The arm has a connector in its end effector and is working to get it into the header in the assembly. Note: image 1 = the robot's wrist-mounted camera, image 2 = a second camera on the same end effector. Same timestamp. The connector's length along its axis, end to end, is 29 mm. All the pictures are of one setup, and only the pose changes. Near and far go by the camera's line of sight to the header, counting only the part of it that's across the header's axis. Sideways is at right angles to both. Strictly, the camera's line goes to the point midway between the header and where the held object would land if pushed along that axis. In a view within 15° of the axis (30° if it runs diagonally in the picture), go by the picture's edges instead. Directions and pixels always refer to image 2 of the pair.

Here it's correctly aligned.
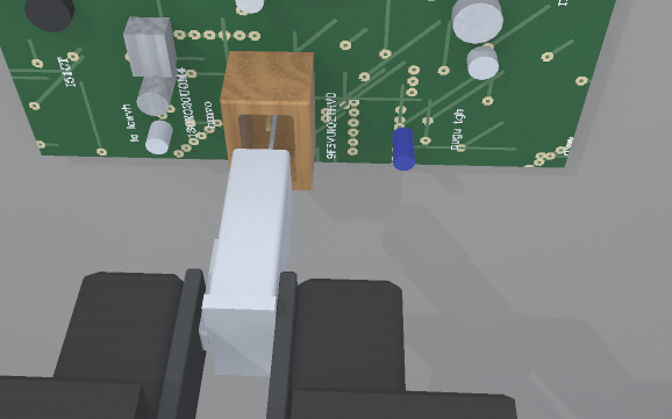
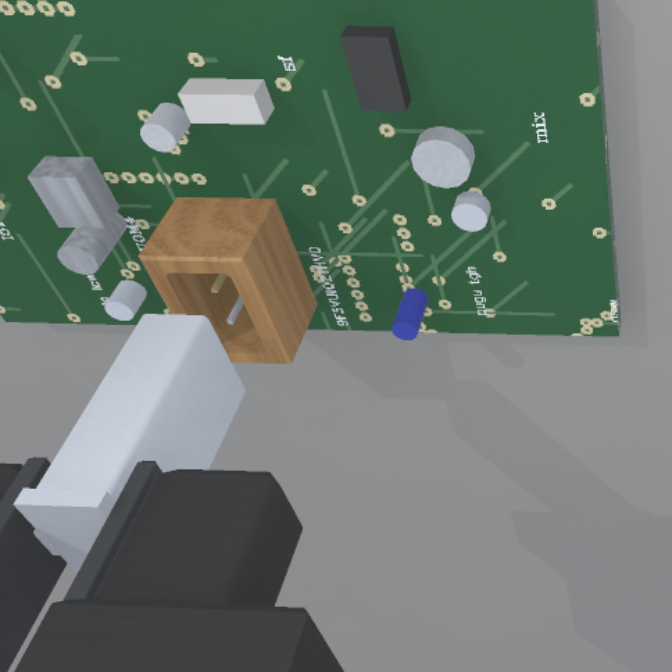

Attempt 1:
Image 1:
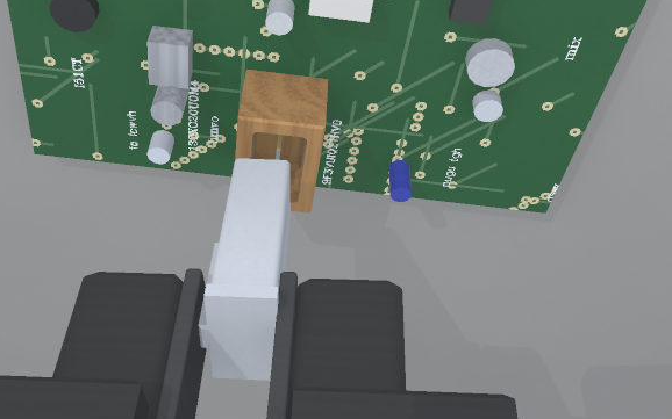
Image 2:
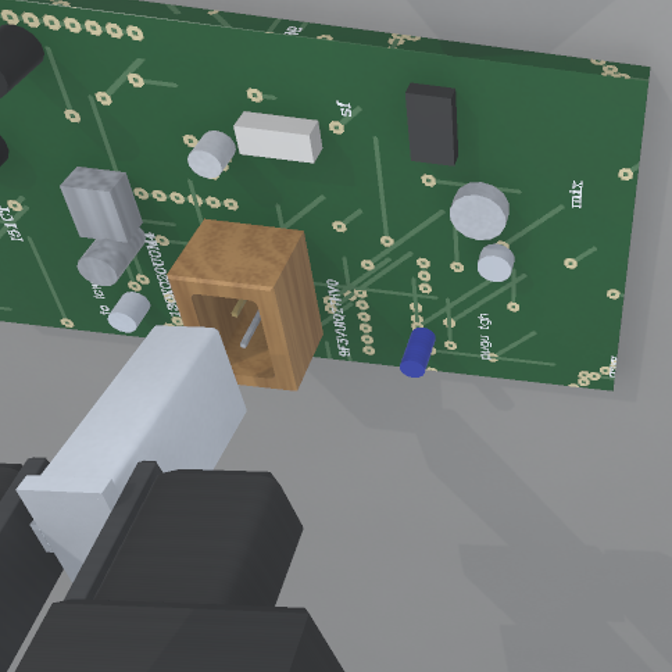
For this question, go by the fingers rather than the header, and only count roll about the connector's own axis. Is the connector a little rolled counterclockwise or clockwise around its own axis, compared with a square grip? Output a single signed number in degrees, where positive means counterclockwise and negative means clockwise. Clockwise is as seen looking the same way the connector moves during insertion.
-1

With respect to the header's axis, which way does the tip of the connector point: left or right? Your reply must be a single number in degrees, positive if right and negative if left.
+3
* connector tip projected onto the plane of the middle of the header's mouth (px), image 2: [222, 333]

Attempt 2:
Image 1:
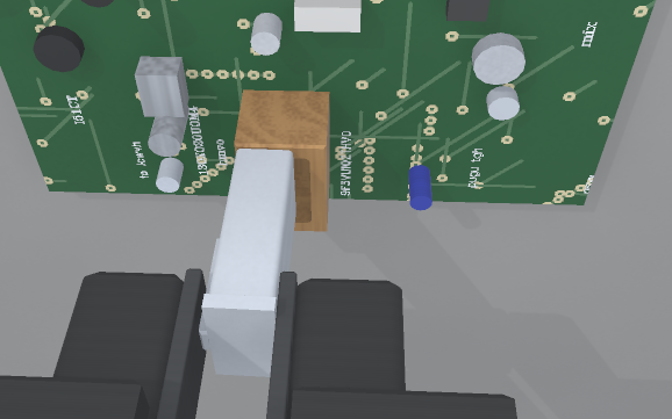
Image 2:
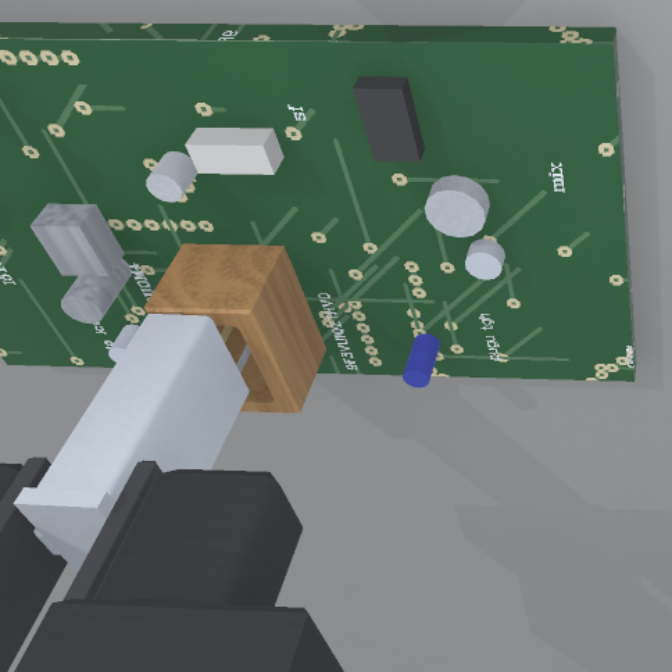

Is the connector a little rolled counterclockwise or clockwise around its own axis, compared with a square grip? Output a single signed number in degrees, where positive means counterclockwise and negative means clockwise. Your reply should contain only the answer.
0

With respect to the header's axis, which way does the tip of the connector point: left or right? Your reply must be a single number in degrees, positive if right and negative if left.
+1

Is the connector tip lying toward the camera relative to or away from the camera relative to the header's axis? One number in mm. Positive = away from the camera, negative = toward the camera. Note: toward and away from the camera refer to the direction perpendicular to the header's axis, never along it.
-0.6
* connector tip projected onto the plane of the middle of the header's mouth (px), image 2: [201, 352]
